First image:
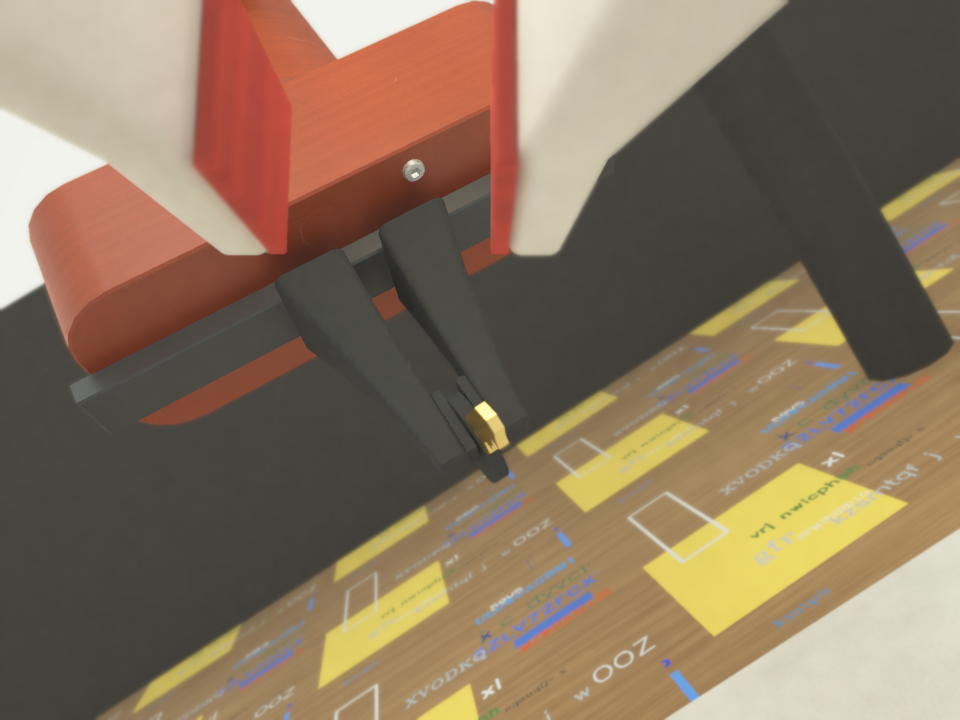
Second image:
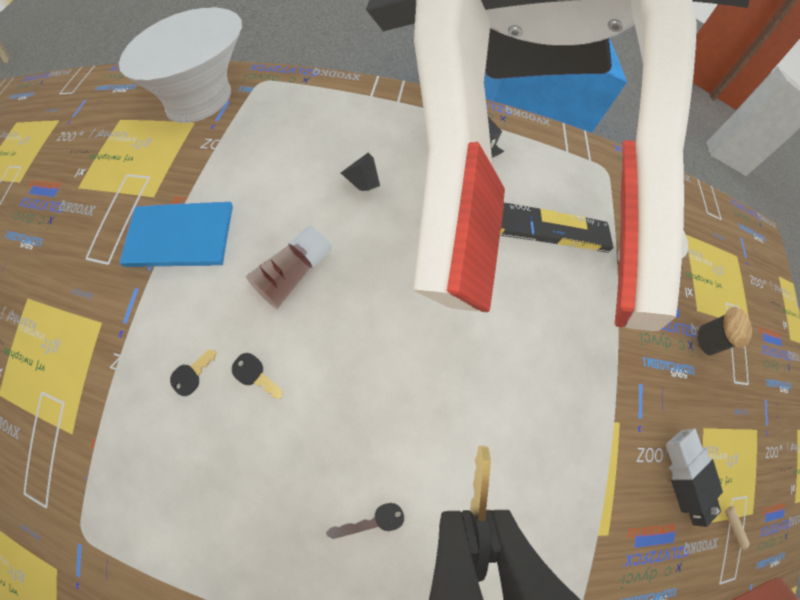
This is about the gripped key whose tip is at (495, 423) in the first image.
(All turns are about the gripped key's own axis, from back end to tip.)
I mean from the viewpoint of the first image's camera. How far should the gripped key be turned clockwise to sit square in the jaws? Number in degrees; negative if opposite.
3
